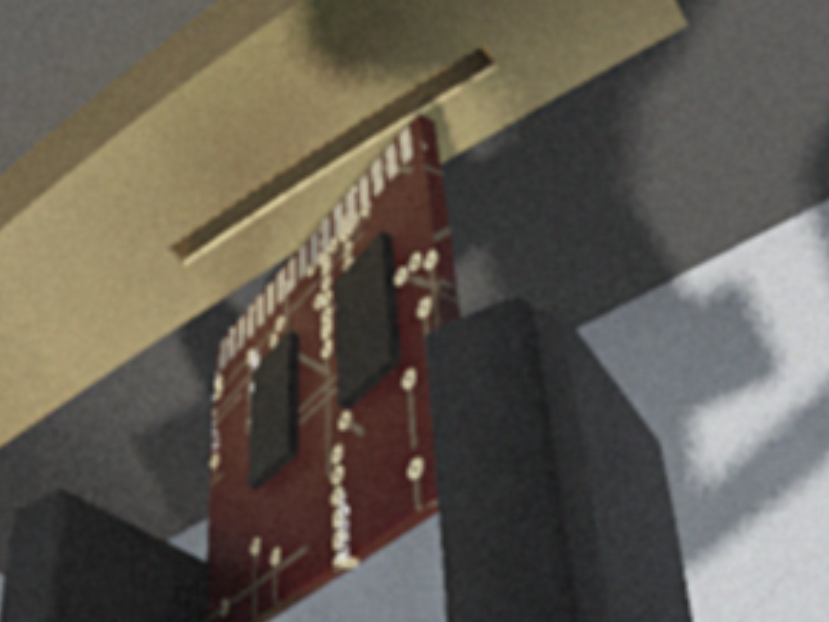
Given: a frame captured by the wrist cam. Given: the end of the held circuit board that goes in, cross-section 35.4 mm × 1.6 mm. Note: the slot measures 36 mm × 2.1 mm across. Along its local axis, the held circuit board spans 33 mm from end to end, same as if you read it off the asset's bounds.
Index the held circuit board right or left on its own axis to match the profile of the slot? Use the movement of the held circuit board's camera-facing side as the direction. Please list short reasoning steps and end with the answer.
Across its leading end, its midline runs from (304, 241) to (320, 247)
Matched to the slot, that would run from (307, 239) to (317, 249)
So it's rolled about 23° left
Answer: right
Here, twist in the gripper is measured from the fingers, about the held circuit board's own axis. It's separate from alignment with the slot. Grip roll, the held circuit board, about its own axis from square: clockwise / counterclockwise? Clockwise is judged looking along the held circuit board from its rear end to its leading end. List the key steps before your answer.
Across its leading end, its midline runs from (304, 241) to (320, 247)
Square in the fingers, that would run from (307, 239) to (317, 249)
So it's rolled about 23° counterclockwise
Answer: counterclockwise
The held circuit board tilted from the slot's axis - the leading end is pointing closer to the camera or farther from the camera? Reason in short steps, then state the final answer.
If it were straight, the held circuit board would be seen about 35° from end-on
It's seen about 47° from end-on
Its rear end leans 47 - 35 = 12° farther from the camera, so its leading end points closer to the camera
Answer: closer
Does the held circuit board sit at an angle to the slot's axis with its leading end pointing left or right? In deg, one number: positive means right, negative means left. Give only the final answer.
2
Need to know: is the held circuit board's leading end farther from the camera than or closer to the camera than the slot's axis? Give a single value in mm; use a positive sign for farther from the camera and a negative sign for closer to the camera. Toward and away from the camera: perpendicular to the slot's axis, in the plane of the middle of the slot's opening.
5.2
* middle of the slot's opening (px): (323, 158)
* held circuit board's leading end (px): (312, 244)
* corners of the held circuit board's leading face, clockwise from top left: (418, 111), (434, 119), (232, 348), (218, 343)
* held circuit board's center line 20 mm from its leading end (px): (313, 431)
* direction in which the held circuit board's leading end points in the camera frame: [0.00, -0.87, 0.49]
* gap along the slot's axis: 6.6 mm
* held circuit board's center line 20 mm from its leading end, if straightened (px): (319, 396)
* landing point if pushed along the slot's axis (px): (310, 205)
